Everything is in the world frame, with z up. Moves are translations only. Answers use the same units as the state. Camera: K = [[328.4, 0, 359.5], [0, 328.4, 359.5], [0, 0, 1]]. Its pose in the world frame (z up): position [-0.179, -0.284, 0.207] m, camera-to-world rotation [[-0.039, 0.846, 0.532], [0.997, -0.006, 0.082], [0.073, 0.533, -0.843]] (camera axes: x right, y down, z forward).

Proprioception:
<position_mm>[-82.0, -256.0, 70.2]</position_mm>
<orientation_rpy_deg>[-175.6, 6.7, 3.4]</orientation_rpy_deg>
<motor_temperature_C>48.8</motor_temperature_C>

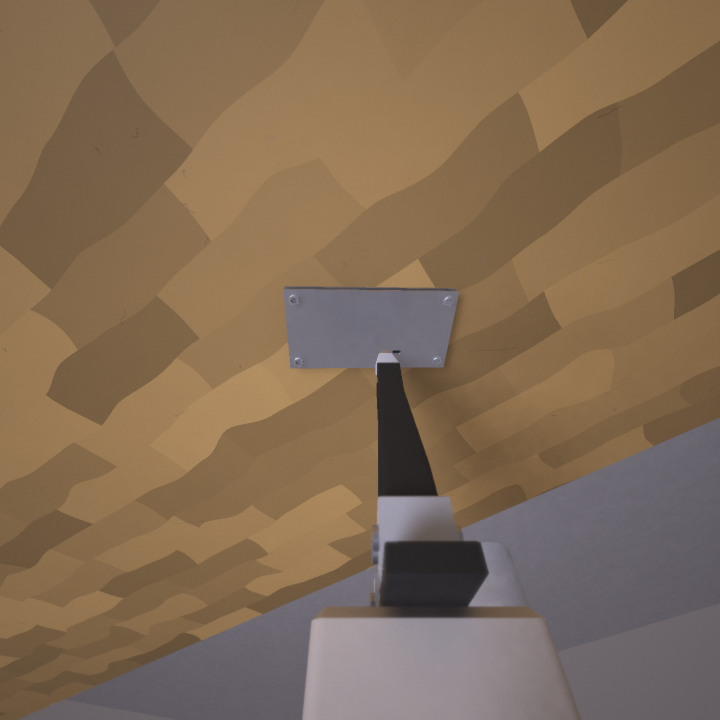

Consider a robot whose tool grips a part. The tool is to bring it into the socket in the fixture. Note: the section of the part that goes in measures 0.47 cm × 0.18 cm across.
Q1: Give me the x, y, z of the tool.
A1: [-82.0, -256.0, 70.2]

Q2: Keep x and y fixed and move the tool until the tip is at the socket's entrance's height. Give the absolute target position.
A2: [-82.0, -256.0, 60.2]

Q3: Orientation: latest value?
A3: [-175.6, 6.7, 3.4]
